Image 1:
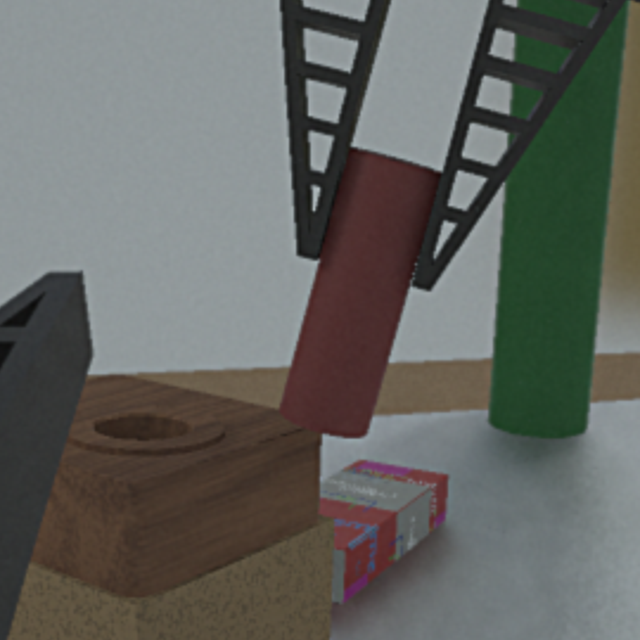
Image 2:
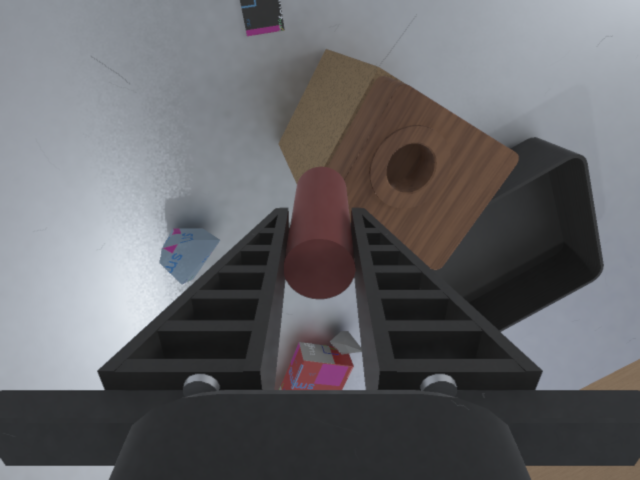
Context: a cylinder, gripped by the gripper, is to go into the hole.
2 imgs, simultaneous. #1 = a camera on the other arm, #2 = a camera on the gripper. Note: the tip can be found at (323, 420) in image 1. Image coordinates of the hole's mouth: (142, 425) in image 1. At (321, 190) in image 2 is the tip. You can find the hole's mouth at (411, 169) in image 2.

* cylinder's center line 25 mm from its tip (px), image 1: (356, 303)
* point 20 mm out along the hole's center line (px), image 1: (143, 329)
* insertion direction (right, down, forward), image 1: [-0.05, 0.98, 0.21]
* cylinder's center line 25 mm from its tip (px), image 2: (320, 220)
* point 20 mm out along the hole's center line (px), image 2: (434, 187)
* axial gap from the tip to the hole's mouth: 2.2 mm
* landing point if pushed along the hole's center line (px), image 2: (320, 188)
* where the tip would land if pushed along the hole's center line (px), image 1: (323, 431)
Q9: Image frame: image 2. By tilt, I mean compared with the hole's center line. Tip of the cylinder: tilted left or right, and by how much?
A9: Right by 13°
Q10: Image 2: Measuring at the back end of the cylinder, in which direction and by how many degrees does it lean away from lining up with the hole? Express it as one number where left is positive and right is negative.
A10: +13°
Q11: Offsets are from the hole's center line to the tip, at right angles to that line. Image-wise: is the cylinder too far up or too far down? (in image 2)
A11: Too far down
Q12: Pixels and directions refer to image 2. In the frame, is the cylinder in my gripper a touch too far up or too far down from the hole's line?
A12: down
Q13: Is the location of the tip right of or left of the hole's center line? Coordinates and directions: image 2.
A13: left
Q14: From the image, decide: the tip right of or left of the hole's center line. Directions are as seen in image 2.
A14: left
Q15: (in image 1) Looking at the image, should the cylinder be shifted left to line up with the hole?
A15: Yes
